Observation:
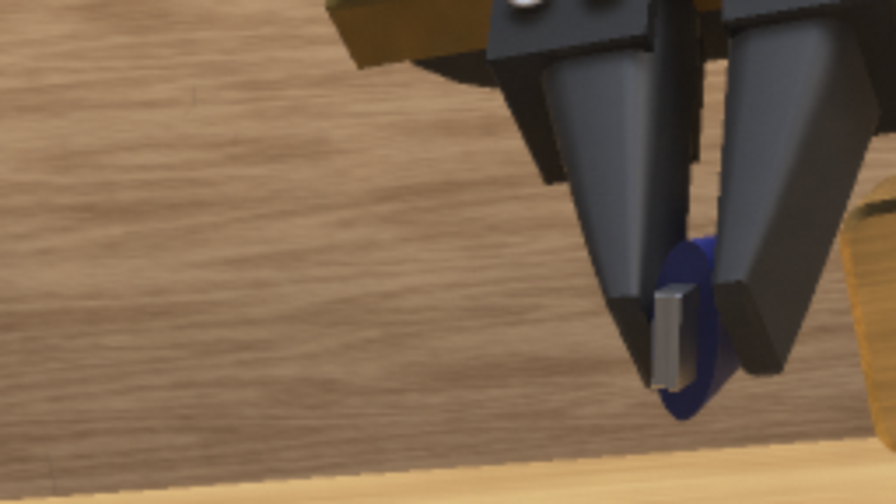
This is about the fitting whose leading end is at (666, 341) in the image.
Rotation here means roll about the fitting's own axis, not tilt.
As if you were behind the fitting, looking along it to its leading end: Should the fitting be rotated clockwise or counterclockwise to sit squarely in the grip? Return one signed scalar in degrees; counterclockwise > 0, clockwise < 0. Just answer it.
-11

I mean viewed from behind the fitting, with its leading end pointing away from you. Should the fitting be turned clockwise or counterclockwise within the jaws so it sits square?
Clockwise

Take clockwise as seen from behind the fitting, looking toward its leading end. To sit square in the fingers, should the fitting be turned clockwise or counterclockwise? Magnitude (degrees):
Clockwise, 11°
